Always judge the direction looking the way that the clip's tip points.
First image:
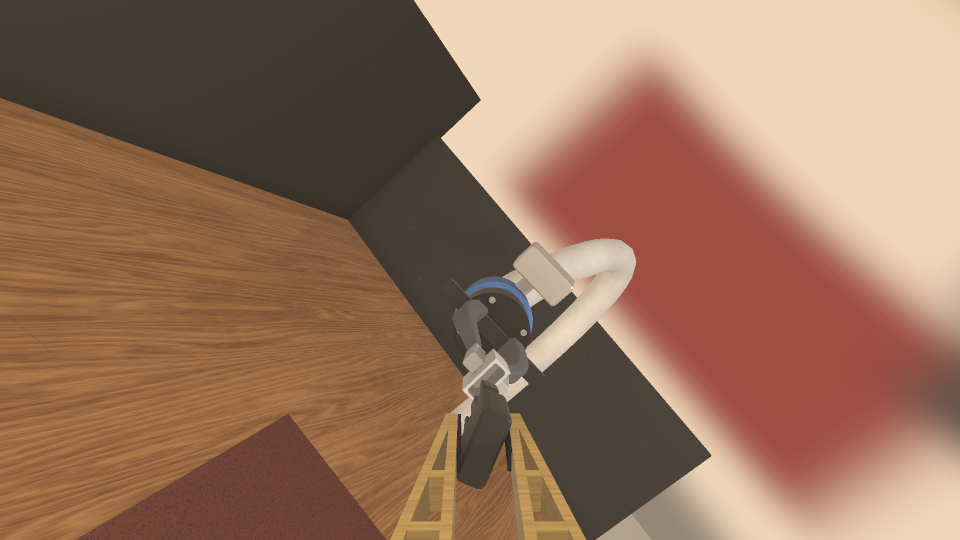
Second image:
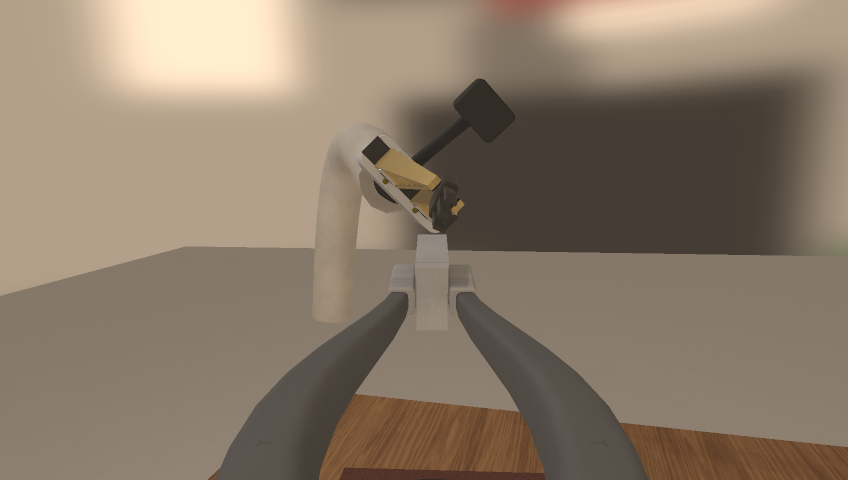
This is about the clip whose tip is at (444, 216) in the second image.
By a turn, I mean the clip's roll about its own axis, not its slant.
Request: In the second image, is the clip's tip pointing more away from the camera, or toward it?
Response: Toward

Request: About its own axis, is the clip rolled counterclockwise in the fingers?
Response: No
